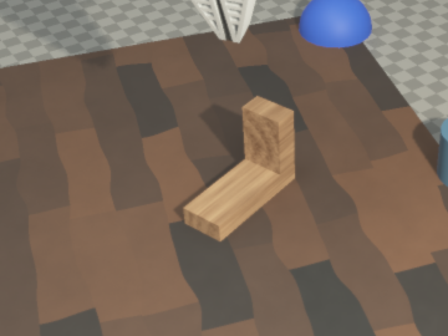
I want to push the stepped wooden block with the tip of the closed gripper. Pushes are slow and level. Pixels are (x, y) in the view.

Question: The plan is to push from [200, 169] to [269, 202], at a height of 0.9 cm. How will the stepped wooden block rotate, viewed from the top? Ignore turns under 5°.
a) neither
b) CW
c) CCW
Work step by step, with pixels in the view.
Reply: In the view, it goes mostly right.
The center of mass is at [252, 169]. Projected to the push's height, it's at [252, 178].
The push's line passes below the center of mass.
Pushing right, below the center of mass, turns it counterclockwise.
Answer: c
